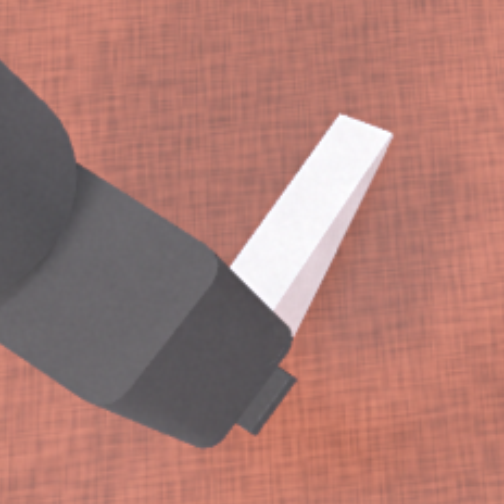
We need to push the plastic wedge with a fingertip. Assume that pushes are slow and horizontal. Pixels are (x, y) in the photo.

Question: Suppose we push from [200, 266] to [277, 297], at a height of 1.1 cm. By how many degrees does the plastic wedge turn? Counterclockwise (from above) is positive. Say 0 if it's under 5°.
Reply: 24
